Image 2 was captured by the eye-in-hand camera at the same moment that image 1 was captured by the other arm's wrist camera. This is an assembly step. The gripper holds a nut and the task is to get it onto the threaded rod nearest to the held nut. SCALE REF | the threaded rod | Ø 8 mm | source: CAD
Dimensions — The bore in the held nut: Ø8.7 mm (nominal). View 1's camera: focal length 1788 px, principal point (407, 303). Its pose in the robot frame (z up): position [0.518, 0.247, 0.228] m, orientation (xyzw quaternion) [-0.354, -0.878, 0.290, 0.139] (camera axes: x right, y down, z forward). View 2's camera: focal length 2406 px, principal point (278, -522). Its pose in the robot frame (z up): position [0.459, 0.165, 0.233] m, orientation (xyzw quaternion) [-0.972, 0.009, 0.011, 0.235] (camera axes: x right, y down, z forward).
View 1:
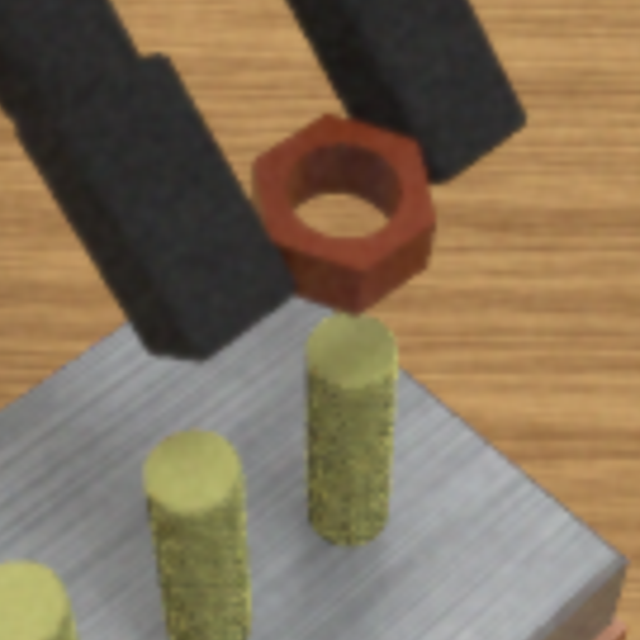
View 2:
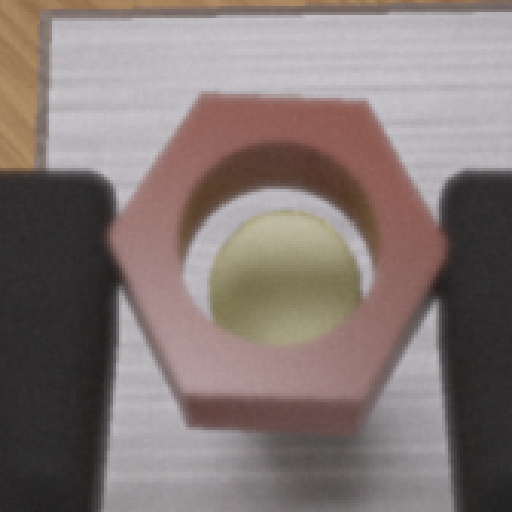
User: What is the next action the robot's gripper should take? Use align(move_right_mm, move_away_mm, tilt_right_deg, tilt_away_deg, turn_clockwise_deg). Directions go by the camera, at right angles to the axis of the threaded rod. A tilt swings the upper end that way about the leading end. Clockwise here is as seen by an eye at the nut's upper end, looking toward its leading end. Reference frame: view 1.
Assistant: align(1.2, -1.3, -3, 6, 0)
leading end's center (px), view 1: (338, 239)
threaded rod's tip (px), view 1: (351, 347)
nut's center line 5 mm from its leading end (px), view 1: (342, 203)
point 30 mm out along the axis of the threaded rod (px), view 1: (357, 97)
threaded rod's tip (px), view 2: (284, 288)
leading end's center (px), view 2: (278, 284)
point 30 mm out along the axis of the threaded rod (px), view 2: (266, 167)
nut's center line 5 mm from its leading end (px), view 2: (278, 253)
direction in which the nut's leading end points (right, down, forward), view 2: [0.00, 0.55, 0.83]
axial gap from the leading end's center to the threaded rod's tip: 12.6 mm
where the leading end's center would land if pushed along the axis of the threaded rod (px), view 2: (284, 324)
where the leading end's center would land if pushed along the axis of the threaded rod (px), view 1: (337, 334)

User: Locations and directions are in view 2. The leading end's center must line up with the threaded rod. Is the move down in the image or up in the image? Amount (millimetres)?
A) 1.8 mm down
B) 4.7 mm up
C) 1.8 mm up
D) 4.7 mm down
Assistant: C

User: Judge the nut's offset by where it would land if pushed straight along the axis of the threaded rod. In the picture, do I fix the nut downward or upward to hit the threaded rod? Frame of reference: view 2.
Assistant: Fix it upward in the picture.

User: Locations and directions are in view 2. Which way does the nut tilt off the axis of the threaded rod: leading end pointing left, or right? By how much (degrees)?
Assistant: left, 1°
